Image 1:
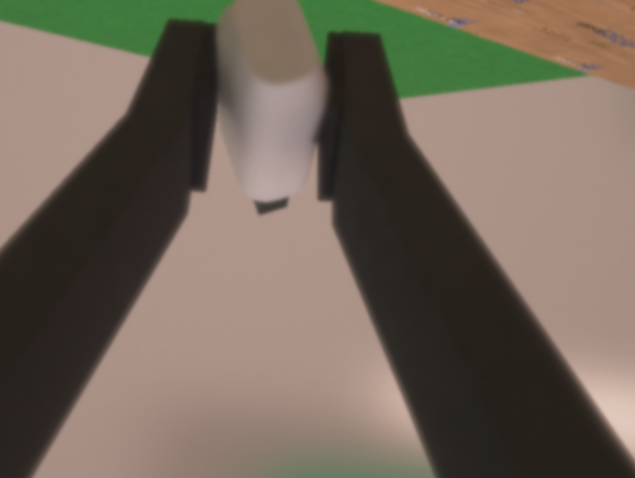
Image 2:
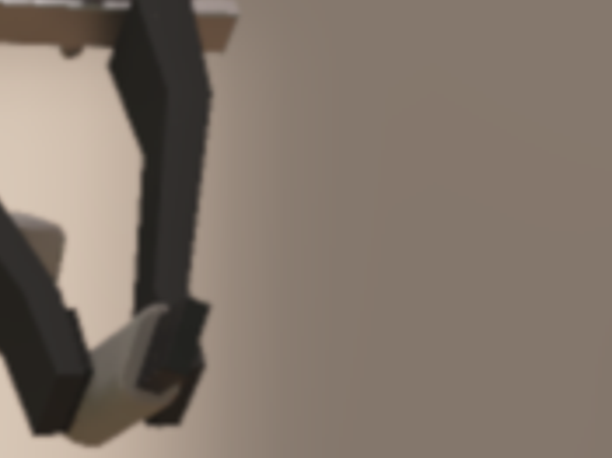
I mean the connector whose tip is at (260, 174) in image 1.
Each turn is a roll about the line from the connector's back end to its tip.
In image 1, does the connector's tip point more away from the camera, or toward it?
away
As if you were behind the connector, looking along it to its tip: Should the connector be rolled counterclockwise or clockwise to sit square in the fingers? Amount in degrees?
22° clockwise
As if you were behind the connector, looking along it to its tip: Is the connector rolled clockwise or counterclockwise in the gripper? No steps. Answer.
counterclockwise
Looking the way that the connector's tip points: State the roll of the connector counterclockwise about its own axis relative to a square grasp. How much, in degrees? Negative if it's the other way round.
22
